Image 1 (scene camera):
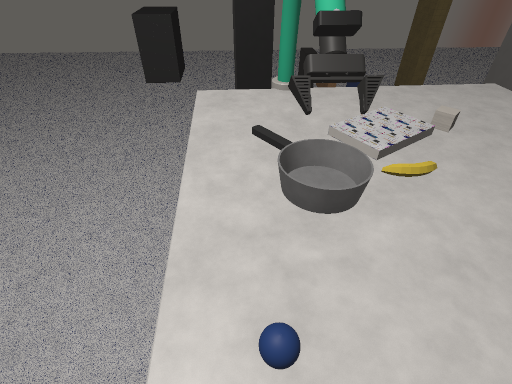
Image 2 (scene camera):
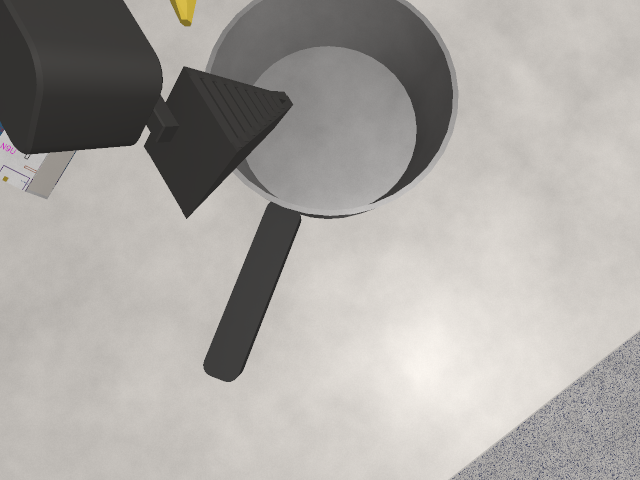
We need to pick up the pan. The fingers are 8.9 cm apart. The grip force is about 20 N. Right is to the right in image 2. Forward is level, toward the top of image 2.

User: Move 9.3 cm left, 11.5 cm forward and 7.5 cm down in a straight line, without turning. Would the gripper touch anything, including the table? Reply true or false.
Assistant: false
